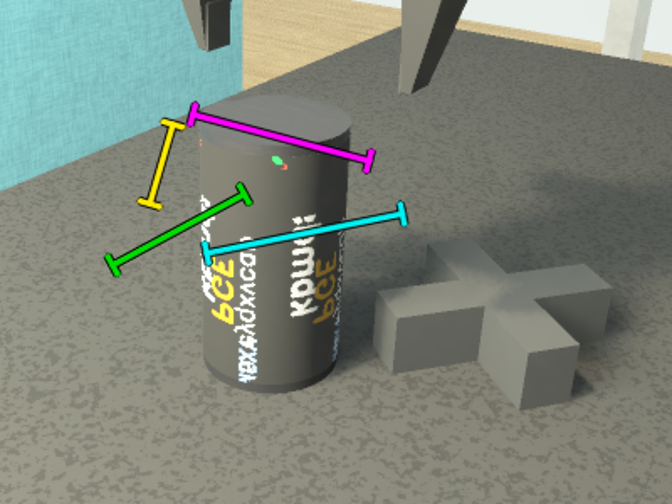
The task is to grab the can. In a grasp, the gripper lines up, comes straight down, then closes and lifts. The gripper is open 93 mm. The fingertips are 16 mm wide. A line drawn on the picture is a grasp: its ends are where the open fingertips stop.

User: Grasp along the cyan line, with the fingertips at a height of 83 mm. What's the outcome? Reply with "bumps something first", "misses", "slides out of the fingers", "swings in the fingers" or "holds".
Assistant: slides out of the fingers
